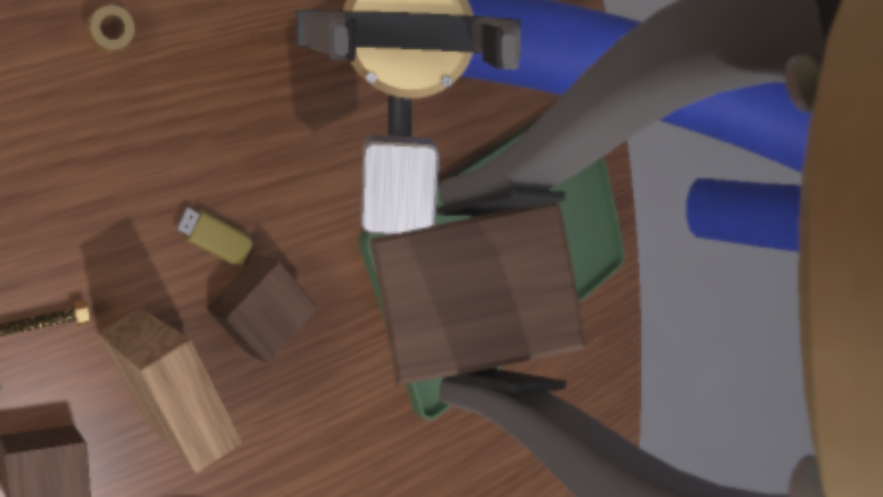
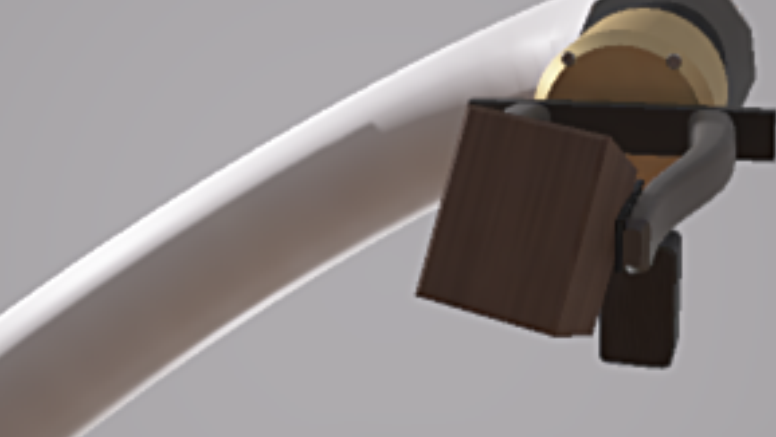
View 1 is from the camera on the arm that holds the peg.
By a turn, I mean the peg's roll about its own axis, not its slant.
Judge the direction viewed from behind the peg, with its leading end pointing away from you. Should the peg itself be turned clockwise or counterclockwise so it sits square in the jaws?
Clockwise

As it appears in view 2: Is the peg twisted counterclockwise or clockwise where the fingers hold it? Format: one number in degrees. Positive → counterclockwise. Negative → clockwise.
-11
